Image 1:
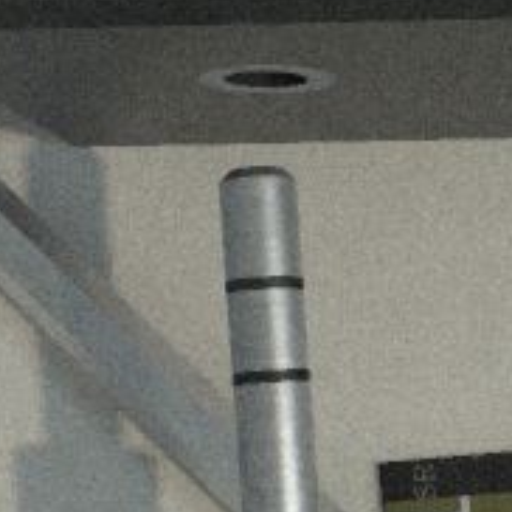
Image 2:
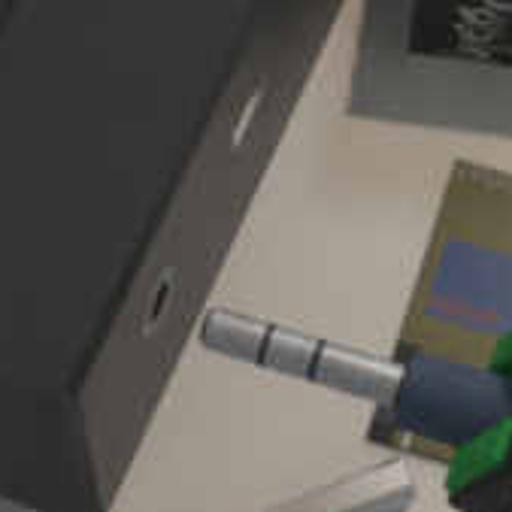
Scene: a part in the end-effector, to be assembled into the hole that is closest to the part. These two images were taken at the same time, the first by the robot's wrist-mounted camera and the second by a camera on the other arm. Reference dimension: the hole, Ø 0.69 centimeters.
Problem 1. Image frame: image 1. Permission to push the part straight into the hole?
No. Swing the part's back end 3° to the left, pivoting on its tip. Move the part 0.09 cm to the right. Then slide it straight in.
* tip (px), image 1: x=256, y=170
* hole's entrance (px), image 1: x=266, y=79
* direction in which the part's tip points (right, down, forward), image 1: [-0.07, -1.00, -0.03]
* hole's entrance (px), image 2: x=158, y=302
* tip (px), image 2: x=204, y=325
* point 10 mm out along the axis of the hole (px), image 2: x=223, y=326
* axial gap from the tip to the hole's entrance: 0.74 cm
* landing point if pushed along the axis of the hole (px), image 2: x=156, y=307
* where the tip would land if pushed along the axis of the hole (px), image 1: x=254, y=79
